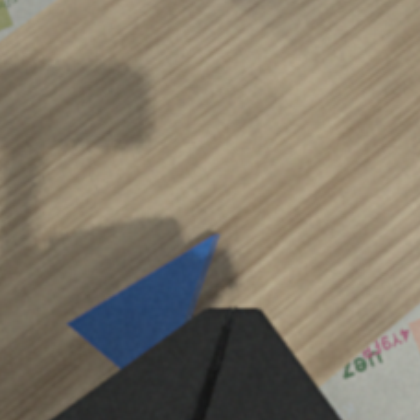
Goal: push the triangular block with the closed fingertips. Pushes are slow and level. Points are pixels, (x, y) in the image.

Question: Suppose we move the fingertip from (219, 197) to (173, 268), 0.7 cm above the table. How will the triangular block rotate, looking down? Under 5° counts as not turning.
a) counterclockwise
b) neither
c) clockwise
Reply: c
